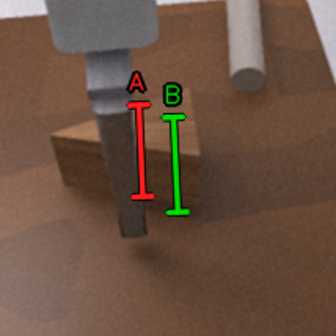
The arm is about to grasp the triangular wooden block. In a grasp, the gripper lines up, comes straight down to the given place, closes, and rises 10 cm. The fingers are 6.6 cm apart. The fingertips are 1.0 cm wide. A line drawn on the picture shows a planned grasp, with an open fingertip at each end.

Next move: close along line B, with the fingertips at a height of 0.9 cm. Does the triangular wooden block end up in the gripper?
Yes.
